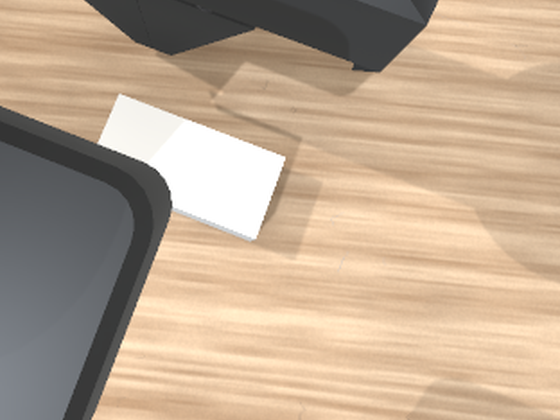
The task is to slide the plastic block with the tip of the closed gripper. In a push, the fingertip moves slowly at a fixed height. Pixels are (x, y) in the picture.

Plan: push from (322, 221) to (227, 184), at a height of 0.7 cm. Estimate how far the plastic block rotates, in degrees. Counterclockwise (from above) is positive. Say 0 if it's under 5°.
0
